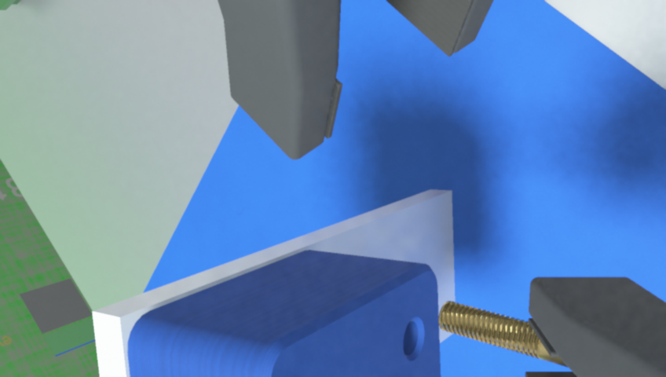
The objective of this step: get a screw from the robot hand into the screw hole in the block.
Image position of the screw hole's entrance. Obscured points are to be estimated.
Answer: (414, 338)
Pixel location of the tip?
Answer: (446, 315)
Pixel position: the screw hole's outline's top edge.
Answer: (416, 321)
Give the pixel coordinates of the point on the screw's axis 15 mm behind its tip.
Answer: (499, 330)
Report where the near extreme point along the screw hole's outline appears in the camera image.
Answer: (405, 337)
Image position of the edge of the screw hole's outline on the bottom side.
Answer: (411, 356)
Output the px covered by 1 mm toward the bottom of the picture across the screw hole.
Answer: 3.8
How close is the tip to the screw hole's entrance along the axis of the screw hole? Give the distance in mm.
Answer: 10 mm
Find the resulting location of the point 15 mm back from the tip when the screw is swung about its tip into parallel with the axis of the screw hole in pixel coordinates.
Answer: (501, 324)
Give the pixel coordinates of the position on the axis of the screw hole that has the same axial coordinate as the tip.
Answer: (447, 345)
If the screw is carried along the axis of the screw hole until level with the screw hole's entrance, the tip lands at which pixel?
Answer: (412, 309)
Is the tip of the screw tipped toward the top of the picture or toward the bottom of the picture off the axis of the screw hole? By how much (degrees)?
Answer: Up, 6 degrees
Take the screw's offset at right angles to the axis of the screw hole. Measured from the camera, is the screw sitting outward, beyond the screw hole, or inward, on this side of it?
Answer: Inward
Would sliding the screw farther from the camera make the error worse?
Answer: No
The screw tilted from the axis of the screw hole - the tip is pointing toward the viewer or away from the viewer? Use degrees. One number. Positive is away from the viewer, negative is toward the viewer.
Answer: 4
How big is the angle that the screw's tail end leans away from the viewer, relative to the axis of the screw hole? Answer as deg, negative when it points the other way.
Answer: -4
